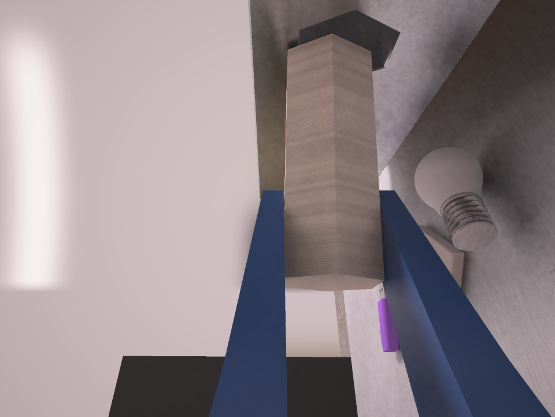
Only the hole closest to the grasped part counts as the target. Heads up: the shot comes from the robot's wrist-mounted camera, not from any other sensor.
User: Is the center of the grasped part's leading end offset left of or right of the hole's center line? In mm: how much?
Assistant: 5.0 mm left
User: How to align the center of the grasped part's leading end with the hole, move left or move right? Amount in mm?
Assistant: 5.0 mm right
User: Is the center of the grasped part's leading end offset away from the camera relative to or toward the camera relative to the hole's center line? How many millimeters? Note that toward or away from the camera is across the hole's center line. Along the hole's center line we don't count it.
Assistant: 4.0 mm away
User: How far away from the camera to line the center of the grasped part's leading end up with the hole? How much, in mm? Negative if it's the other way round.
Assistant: -4.0
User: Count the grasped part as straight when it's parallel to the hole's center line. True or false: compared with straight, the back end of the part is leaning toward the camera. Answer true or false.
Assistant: true
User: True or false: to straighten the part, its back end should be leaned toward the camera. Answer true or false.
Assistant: false
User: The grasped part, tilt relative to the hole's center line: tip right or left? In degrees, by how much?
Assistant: 0.6 deg right
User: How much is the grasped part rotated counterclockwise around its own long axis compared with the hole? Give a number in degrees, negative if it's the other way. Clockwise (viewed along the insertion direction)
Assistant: 1.5
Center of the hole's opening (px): [344, 50]
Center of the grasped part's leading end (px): [326, 66]
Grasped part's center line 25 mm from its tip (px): [328, 148]
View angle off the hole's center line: 53.1 deg
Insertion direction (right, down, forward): [0.01, -0.96, 0.30]
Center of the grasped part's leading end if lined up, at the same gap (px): [345, 55]
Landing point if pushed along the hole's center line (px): [326, 61]
